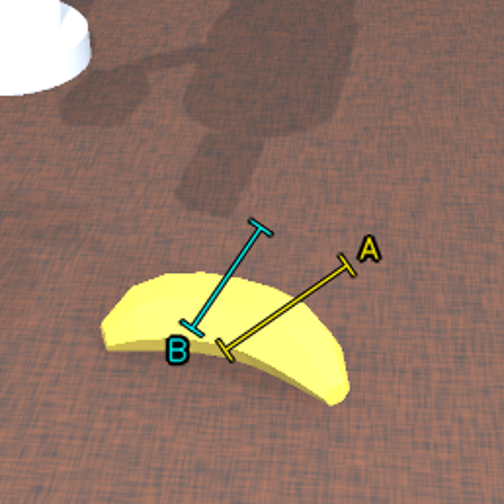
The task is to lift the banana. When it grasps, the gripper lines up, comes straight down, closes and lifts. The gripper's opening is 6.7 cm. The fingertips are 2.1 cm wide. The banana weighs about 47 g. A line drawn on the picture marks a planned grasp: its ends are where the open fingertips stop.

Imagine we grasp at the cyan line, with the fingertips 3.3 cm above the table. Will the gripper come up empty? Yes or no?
Yes
